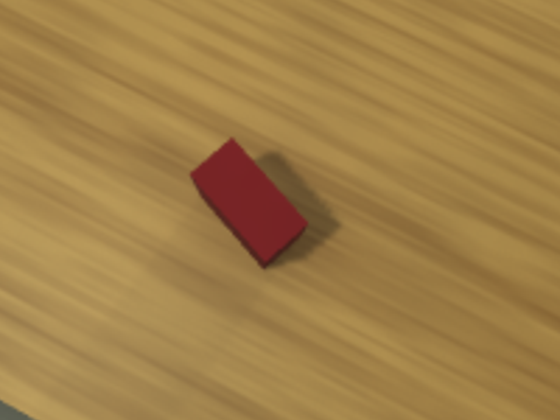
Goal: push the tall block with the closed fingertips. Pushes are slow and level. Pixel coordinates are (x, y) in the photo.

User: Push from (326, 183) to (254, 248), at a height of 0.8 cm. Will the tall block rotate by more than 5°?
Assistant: Yes
